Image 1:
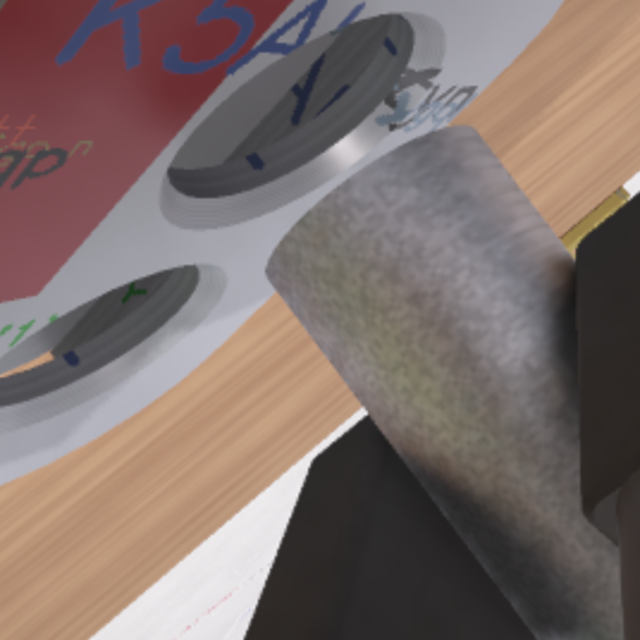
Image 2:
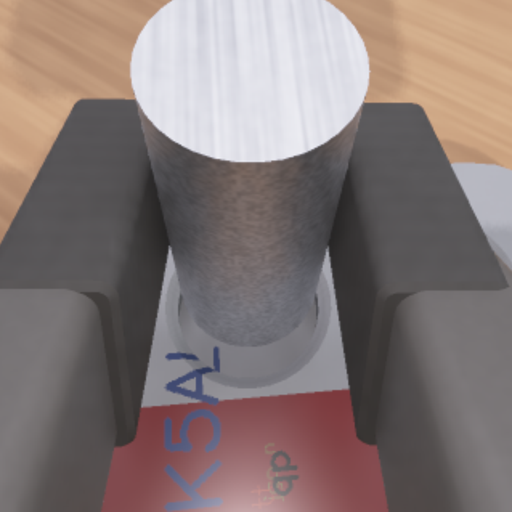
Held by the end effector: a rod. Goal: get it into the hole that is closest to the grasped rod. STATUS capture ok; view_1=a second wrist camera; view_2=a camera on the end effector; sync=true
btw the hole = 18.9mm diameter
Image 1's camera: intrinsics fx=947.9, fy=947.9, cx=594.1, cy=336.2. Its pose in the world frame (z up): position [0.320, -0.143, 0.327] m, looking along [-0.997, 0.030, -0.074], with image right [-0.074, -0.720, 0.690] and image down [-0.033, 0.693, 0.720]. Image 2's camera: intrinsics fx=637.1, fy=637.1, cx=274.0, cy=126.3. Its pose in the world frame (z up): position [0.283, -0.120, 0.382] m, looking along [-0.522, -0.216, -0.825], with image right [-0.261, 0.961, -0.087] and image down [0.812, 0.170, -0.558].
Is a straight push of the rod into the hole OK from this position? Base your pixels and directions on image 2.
Yes. It's lined up and straight, so slide it straight in.
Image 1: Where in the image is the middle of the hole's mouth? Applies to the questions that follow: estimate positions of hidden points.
(311, 128)
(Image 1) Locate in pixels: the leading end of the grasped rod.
(376, 207)
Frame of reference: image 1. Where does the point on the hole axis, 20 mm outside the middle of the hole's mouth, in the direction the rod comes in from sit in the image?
(492, 368)
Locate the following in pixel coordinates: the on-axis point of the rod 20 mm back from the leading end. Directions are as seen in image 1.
(556, 446)
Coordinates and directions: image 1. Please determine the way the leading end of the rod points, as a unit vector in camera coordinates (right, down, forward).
[-0.60, -0.80, 0.03]
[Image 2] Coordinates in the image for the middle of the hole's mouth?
(248, 301)
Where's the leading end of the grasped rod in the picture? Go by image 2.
(248, 277)
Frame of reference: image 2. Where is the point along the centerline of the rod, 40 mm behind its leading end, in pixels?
(250, 73)
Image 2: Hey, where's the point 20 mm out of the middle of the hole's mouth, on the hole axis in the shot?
(249, 237)
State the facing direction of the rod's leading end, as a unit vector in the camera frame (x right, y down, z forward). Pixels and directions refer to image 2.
[-0.04, 0.57, 0.82]
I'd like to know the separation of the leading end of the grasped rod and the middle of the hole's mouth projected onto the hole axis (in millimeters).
6.7 mm
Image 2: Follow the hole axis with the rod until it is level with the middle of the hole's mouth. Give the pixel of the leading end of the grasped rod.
(248, 296)
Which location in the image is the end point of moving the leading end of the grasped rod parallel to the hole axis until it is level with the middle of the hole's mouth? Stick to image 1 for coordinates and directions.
(316, 128)
